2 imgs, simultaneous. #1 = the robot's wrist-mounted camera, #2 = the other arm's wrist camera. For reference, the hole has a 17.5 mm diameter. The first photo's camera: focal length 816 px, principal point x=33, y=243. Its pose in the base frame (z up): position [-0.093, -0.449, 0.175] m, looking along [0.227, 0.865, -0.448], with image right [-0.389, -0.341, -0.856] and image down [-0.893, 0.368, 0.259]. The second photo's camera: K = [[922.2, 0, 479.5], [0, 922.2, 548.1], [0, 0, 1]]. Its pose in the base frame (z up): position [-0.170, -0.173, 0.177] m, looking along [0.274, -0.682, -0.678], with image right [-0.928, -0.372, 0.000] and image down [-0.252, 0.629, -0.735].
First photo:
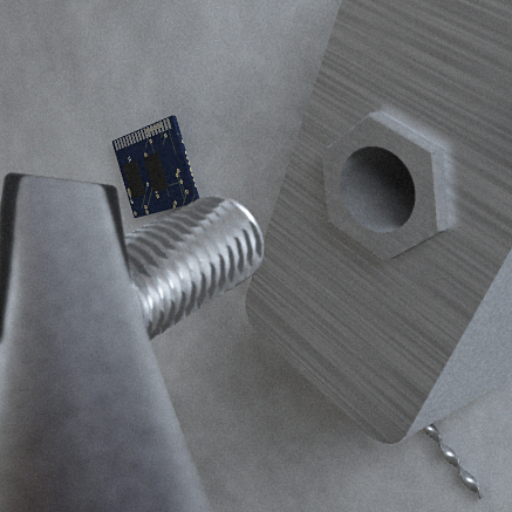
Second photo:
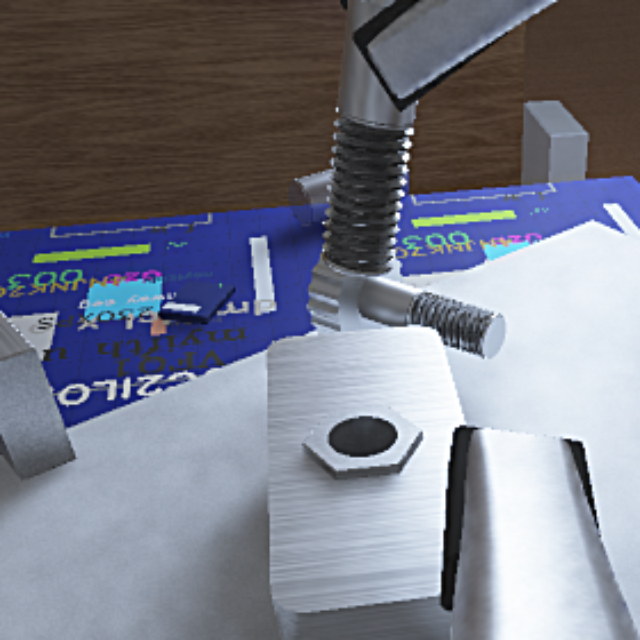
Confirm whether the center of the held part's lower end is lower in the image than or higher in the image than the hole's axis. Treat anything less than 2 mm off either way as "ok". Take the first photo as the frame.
ok
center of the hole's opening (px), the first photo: x=375, y=189
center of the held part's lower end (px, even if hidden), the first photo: x=225, y=238
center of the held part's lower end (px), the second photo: x=356, y=264
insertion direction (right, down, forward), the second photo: [0.00, 0.74, 0.68]

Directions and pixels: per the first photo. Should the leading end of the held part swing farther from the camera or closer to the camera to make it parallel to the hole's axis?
closer

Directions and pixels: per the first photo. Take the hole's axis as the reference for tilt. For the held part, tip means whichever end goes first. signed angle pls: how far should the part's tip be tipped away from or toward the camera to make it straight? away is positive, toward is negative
-11°
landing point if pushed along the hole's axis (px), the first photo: x=393, y=180
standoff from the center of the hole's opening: 43.3 mm
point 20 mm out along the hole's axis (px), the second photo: x=355, y=366
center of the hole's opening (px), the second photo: x=362, y=436
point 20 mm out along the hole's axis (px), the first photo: x=304, y=214
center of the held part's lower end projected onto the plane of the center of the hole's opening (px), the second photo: x=372, y=426

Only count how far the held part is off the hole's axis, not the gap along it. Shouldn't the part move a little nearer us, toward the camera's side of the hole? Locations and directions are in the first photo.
No

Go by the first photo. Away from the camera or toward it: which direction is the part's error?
Toward the camera.
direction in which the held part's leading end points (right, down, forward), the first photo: [0.72, -0.32, 0.62]
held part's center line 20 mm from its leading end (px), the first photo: x=150, y=279
